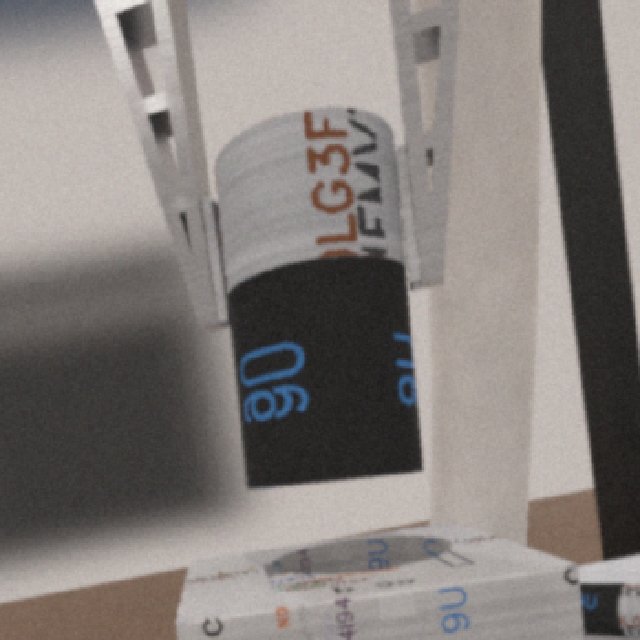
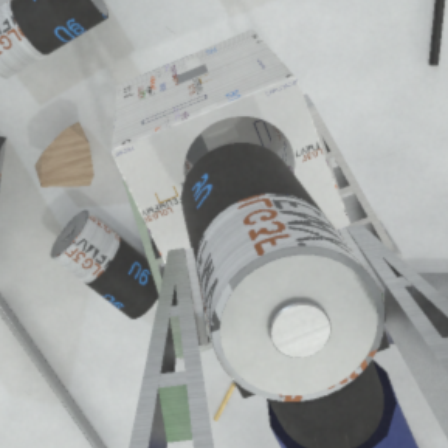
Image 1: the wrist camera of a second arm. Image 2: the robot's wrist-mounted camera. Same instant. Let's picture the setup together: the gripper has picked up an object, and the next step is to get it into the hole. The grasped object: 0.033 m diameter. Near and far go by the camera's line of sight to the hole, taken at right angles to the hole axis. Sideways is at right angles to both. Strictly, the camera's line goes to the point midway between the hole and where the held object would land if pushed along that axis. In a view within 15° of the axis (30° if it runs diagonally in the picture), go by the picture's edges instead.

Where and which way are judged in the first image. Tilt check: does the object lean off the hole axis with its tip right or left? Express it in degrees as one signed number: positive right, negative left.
-2

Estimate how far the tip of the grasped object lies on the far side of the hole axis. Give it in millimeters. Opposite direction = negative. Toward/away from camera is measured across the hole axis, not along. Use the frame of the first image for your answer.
-1

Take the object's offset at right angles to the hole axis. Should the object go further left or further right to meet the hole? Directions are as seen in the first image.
right

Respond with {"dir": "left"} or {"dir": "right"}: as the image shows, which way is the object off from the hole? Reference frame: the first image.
{"dir": "left"}

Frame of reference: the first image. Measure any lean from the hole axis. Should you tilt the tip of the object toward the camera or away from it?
away

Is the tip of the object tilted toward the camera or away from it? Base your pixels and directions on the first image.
toward
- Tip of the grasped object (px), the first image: [333, 481]
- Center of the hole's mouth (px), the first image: [359, 553]
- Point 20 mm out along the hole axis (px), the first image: [345, 450]
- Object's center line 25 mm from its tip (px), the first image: [320, 349]
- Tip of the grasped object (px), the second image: [238, 197]
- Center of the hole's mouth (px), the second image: [239, 168]
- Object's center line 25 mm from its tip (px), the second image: [257, 237]
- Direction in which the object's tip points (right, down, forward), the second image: [-0.03, -0.22, 0.97]
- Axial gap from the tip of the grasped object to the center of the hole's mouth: 15 mm
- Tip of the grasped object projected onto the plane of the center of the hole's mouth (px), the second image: [230, 174]
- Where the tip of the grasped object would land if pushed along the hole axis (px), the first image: [343, 556]

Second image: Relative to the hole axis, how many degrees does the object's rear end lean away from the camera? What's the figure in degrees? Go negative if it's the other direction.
-5
